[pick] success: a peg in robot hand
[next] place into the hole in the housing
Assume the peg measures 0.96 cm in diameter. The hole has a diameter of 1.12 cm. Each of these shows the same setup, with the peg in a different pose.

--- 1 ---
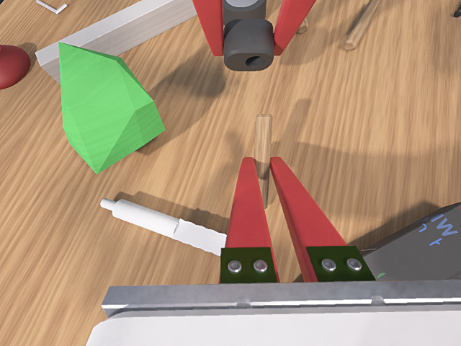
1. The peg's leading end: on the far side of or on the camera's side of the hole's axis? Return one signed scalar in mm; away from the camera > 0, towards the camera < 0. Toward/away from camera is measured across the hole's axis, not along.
4
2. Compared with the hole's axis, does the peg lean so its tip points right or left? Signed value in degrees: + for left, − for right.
-4
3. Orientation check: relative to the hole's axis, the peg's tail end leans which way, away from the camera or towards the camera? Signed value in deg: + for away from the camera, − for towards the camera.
21
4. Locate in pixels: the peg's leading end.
[264, 113]

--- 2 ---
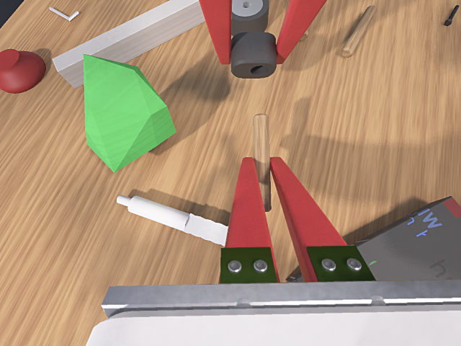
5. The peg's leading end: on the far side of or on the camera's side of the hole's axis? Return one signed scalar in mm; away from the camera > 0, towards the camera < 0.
0
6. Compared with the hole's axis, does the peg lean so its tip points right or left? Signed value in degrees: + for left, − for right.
0
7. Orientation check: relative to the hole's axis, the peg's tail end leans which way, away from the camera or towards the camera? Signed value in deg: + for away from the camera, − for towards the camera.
0
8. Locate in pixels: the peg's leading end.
[260, 115]

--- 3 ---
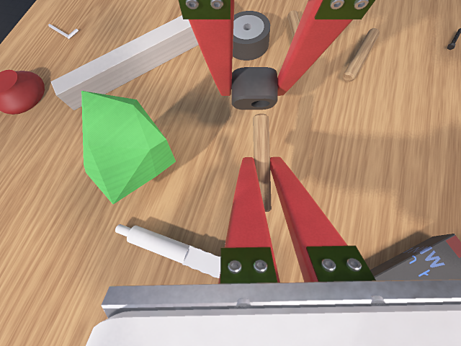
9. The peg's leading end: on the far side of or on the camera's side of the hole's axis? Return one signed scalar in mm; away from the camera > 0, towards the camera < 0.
0
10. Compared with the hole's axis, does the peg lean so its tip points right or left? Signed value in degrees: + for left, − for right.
0
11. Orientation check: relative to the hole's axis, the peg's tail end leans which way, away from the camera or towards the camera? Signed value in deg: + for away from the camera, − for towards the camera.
0
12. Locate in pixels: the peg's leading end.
[260, 115]

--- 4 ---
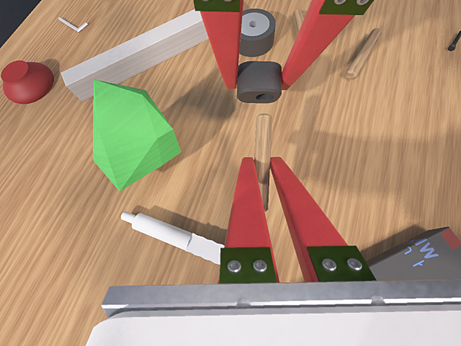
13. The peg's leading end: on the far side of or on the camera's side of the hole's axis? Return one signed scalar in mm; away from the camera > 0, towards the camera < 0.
-5
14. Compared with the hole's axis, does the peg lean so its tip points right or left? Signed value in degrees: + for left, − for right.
-2
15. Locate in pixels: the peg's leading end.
[264, 115]

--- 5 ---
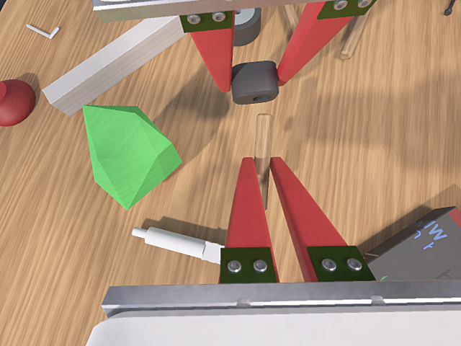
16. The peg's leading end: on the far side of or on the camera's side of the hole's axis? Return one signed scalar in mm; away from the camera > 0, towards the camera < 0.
-5
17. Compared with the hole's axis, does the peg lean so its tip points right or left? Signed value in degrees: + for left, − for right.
-10
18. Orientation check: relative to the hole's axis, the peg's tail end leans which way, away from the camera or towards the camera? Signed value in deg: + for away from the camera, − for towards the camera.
4
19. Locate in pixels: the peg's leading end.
[265, 113]

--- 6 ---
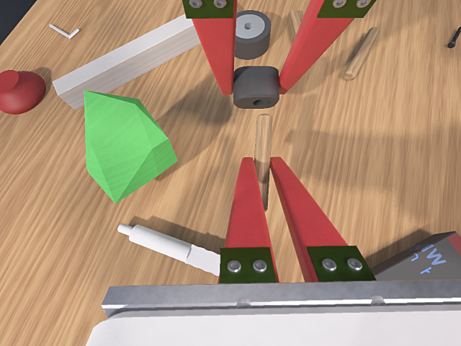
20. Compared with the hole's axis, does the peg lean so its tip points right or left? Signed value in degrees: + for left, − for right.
-5
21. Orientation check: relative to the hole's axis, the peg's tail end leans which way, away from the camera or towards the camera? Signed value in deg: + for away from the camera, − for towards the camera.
-2
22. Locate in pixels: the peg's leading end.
[264, 115]

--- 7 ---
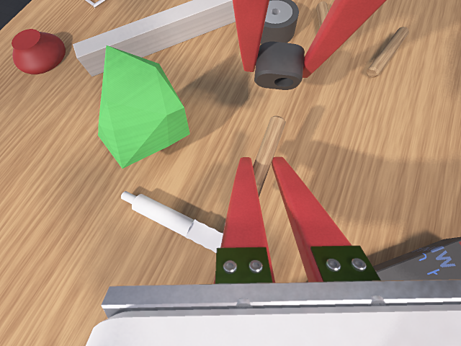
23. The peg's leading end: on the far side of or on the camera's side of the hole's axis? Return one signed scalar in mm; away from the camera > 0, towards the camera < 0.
4
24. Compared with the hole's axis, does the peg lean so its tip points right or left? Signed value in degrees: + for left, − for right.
-14
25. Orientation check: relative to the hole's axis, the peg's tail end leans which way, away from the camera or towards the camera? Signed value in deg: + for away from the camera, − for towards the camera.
-3
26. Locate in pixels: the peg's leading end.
[278, 118]
